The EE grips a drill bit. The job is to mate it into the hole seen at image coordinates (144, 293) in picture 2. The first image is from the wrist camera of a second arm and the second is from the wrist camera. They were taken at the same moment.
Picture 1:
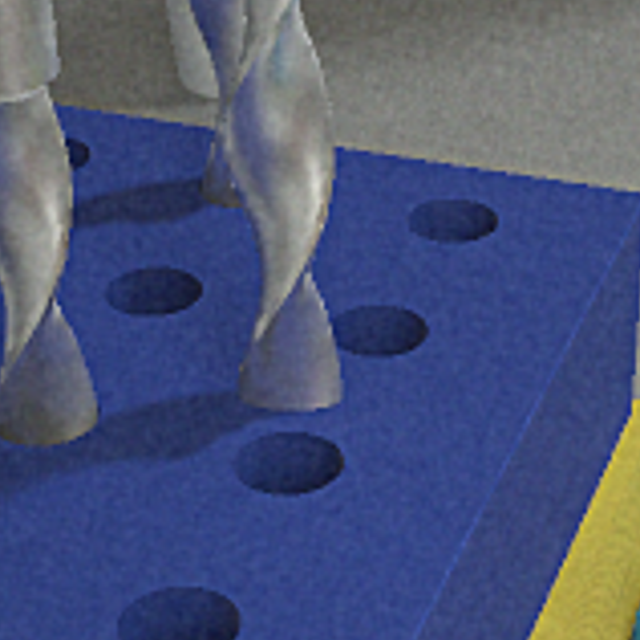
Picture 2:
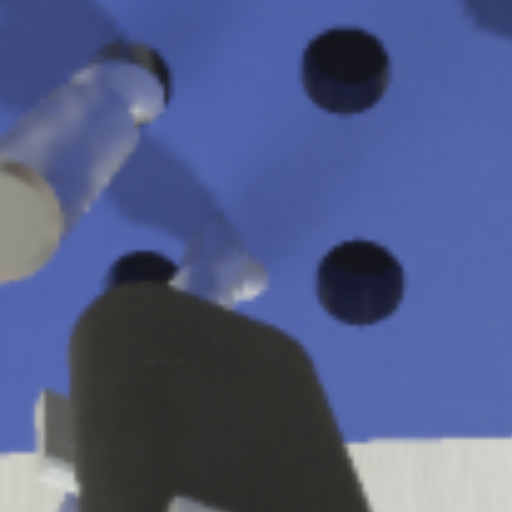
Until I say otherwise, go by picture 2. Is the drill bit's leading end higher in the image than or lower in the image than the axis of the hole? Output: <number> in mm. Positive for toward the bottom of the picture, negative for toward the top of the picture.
-5.1

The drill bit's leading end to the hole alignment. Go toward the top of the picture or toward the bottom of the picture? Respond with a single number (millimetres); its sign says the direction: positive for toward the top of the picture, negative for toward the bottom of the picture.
-5.1

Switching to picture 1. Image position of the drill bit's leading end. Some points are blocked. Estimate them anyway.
(289,397)

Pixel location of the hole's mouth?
(288,462)

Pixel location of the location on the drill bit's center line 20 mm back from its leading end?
(281,223)

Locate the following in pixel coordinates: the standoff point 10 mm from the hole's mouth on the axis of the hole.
(284,376)

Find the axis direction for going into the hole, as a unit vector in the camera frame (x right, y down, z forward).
[0.00, 0.79, 0.61]

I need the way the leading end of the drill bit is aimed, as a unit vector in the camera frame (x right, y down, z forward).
[0.00, 0.79, 0.61]

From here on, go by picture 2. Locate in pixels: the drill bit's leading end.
(229,257)

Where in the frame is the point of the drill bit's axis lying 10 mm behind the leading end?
(223,274)

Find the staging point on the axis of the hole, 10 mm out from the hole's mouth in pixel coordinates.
(135,311)

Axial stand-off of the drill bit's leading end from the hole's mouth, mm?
0.2 mm

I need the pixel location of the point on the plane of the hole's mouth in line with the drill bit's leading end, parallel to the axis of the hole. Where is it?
(229,256)

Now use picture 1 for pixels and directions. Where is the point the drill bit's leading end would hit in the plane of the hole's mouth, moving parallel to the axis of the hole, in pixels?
(289,398)
